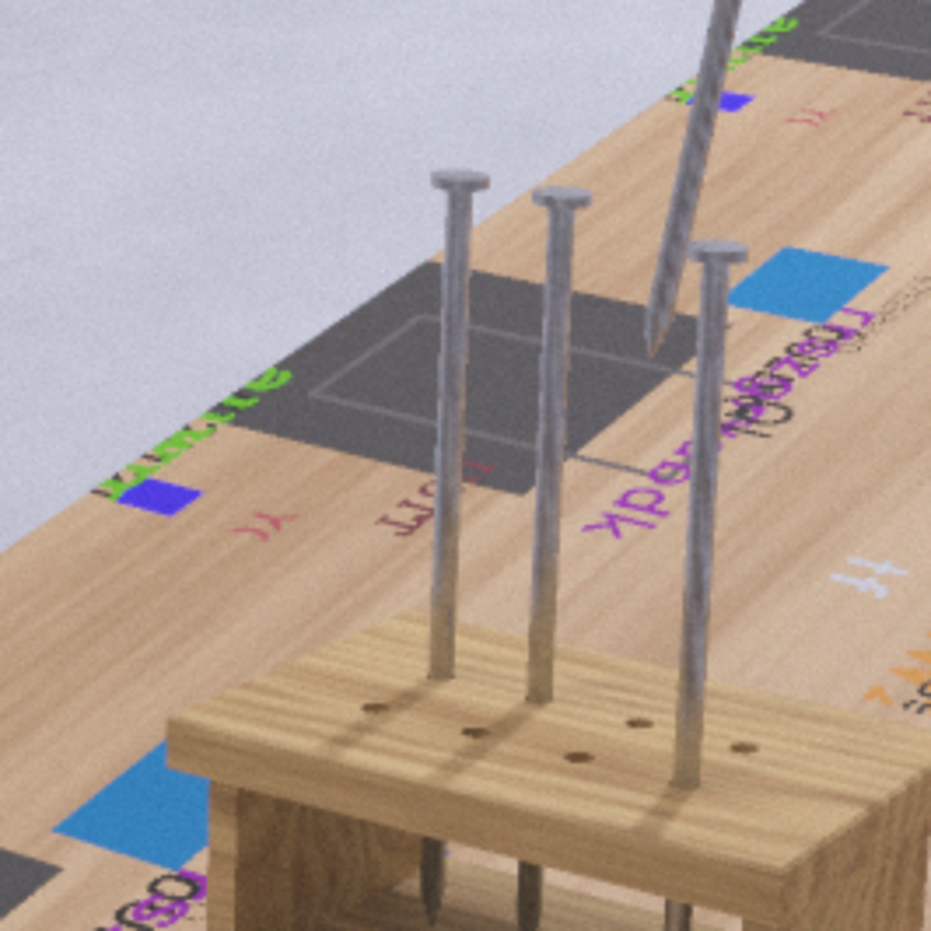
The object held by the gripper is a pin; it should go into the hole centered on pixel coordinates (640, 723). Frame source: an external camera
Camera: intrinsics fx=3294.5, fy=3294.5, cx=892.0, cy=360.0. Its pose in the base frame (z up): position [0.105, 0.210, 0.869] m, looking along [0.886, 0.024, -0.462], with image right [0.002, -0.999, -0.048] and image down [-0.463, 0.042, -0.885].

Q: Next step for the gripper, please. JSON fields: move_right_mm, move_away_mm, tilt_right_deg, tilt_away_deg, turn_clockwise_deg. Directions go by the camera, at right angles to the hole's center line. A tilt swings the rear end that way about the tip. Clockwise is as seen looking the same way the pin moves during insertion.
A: {"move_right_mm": 0.8, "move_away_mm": 3.9, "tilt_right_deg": -9, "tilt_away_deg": -1, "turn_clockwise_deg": 0}
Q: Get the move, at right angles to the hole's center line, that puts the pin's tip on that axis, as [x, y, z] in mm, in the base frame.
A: [3.8, -0.6, -1.0]
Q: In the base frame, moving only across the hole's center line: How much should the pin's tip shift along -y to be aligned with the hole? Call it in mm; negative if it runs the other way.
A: +0.6
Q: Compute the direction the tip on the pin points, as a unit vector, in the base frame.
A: [-0.27, 0.27, -0.93]
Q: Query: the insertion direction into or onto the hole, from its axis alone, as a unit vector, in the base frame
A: [-0.24, 0.12, -0.96]
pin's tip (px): (650, 358)
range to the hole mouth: 29.4 cm
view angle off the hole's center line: 70°
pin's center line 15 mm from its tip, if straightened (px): (659, 185)
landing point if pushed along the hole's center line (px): (629, 738)
